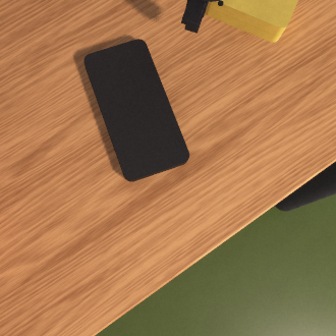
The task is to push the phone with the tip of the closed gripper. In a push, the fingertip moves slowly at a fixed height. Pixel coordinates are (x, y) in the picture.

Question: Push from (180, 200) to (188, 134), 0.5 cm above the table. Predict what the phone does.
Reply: It slides, and turns counterclockwise by about 20° (seen from above).
